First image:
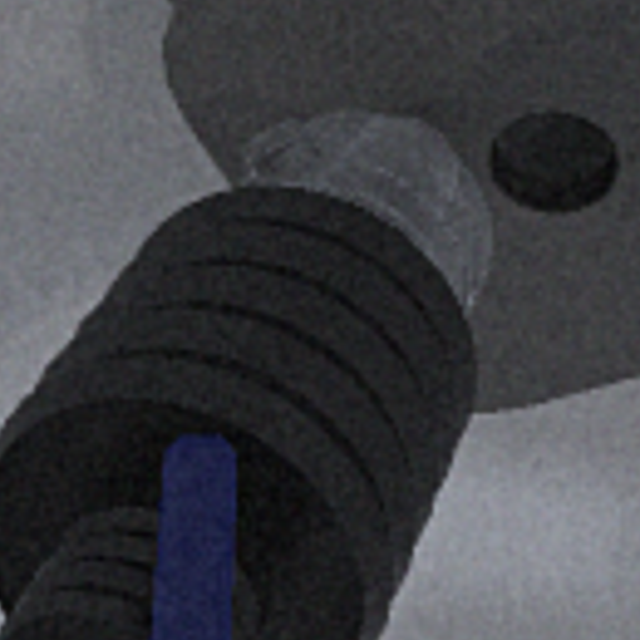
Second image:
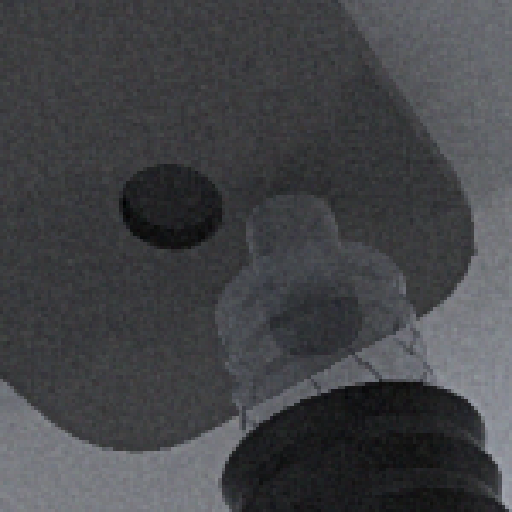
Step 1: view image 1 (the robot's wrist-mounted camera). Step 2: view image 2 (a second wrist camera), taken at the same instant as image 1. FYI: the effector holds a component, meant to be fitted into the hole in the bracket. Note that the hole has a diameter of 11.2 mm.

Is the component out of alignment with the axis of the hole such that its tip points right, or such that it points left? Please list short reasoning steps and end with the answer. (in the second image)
Tip at x=288, y=222
30 mm back along its center line: x=346, y=430
If it were straight, that would be at x=301, y=390
The difference has a component of 47.8 px right
At about 9.75 px/mm, that's 47.8 / 9.75 = 4.9 mm
Its back end leans asin(4.9 / 30) = 9° that way, so its tip points left
Final answer: left
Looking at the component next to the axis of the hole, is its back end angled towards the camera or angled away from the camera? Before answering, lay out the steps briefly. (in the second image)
Tip at x=288, y=222
30 mm back along its center line: x=346, y=430
If it were straight, that would be at x=301, y=390
The difference has a component of 47.8 px away from the camera
At about 7.34 px/mm, that's 47.8 / 7.34 = 6.5 mm
Its back end leans asin(6.5 / 30) = 13° that way, so its tip points towards the camera
Final answer: away
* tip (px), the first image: x=403, y=166
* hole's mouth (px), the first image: x=553, y=163
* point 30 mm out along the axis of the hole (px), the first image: x=531, y=400
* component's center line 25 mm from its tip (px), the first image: x=327, y=296
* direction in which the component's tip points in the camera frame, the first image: [0.26, -0.48, 0.84]
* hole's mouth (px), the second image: x=172, y=208
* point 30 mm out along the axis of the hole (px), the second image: x=167, y=373
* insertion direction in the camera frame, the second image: [-0.15, -0.70, 0.70]
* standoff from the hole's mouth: 3.4 mm
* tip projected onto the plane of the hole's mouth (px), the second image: x=287, y=206
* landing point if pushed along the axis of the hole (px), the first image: x=407, y=142
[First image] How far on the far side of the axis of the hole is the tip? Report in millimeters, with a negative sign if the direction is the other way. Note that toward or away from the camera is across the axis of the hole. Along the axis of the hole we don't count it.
-0.2
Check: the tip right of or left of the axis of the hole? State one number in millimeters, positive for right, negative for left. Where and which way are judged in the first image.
-13.2
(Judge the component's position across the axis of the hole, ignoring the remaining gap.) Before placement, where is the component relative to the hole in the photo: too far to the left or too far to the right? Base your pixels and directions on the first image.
It's too far to the left.
